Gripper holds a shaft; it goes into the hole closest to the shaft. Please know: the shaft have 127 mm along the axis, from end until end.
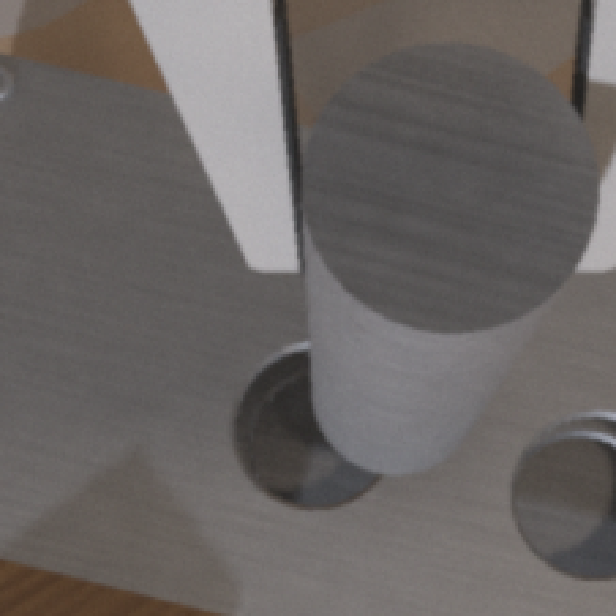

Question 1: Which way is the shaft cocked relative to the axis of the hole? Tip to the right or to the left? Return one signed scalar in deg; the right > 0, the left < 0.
-3.2
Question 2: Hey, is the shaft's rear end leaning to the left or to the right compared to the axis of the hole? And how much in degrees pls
Right, 3.2 degrees
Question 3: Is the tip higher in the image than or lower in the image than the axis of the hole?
Higher
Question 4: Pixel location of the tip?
(396, 391)
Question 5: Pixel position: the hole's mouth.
(315, 425)
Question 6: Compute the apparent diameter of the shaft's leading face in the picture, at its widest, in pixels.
167 px
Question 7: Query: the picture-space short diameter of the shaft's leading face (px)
164 px
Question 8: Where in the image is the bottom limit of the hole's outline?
(314, 505)
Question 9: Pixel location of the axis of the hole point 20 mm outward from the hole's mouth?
(307, 409)
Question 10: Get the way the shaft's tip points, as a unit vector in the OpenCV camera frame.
[-0.06, 0.15, 0.99]
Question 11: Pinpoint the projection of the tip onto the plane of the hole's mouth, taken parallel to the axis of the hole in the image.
(397, 405)
